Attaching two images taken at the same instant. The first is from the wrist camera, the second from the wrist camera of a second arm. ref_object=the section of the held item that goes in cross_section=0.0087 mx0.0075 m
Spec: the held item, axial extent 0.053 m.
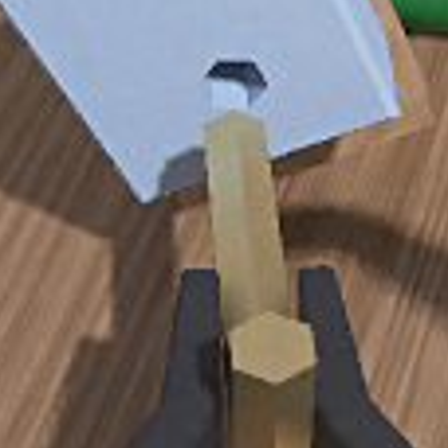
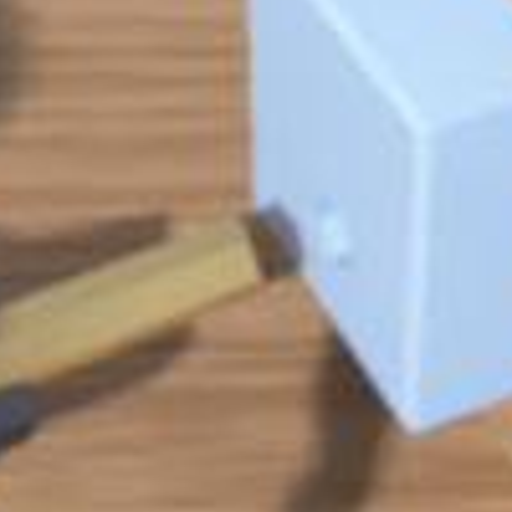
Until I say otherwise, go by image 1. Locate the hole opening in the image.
(233, 84)
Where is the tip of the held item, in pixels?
(233, 133)
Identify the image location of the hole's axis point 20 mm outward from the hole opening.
(240, 192)
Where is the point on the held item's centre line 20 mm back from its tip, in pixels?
(246, 248)
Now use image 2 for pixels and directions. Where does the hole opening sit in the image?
(333, 229)
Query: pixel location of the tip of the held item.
(246, 254)
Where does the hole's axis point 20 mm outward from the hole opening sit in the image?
(162, 291)
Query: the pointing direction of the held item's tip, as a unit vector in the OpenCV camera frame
[0.89, -0.38, 0.26]
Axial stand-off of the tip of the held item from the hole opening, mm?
10.3 mm
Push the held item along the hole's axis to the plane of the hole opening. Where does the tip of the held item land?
(333, 223)
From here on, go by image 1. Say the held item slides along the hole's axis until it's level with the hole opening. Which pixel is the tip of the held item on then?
(230, 79)
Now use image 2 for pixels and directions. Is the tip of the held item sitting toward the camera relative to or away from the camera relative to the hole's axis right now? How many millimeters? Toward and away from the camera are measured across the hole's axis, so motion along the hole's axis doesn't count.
Toward, 0.7 mm
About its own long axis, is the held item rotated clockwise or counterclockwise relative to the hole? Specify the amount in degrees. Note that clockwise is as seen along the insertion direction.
Clockwise, 24°
